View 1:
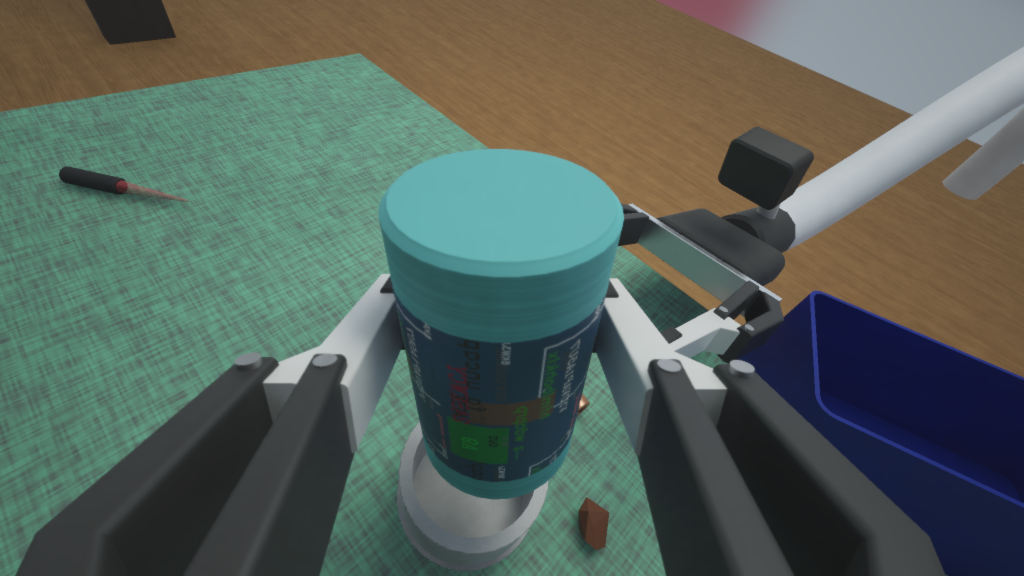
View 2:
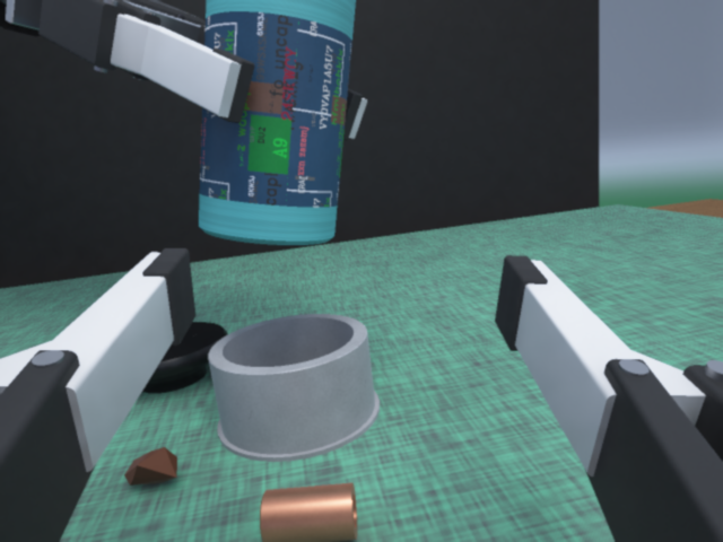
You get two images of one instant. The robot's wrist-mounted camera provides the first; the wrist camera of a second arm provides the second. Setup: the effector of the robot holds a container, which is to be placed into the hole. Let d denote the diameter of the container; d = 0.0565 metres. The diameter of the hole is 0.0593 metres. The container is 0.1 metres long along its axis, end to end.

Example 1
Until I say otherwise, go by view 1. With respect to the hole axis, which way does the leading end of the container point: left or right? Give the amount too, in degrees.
right, 10°

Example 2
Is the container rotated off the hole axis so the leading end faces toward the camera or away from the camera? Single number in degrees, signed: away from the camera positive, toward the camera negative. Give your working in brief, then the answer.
Leading end at (497, 426)
50 mm back along its center line: (499, 338)
If it were straight, that would be at (522, 361)
The difference has a component of 14.9 px away from the camera
At about 2.78 px/mm, that's 14.9 / 2.78 = 5.4 mm
Its tail end leans asin(5.4 / 50) = 6° that way, so its leading end points toward the camera
=> -6

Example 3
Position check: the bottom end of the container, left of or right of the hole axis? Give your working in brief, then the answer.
Leading end at (497, 426), hole at (476, 466)
Gap along the axis ≈ 49.3 mm
Pushed straight in, it lands at (482, 466)
Its miss has a component of 6.2 px right
Scale that way ≈ 2.1 px/mm
Offset = 6.2 / 2.1 = 3.0 mm
=> right
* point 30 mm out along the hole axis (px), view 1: (483, 443)
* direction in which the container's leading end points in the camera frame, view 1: [-0.03, 0.76, 0.65]
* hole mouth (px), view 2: (289, 339)
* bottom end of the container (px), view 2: (267, 233)
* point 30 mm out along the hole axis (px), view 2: (279, 275)
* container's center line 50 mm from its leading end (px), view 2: (275, 111)
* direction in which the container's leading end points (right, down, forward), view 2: [-0.10, 0.97, 0.21]
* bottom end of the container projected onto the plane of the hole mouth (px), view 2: (284, 341)
